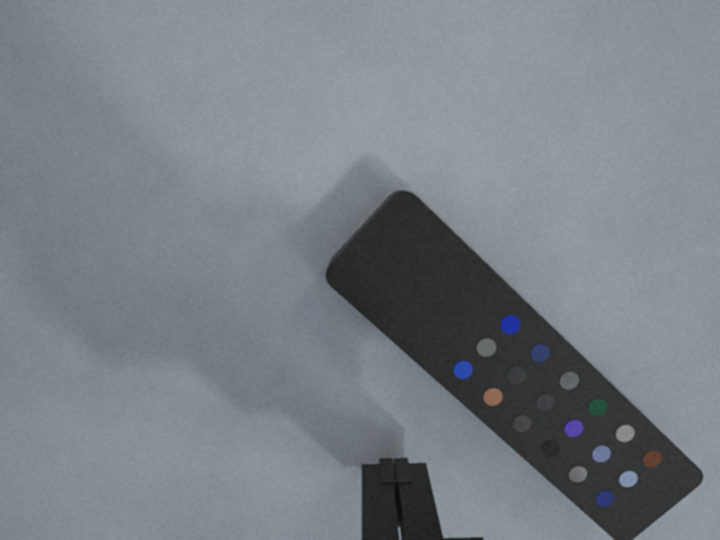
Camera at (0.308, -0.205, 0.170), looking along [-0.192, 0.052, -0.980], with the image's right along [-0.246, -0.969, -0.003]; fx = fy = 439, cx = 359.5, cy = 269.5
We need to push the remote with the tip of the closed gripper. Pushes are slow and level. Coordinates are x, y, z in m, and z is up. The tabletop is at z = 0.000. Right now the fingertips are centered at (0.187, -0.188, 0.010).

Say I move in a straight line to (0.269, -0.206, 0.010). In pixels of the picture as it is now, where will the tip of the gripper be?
(389, 281)

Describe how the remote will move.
It slides, and turns clockwise by about 15° (seen from above).
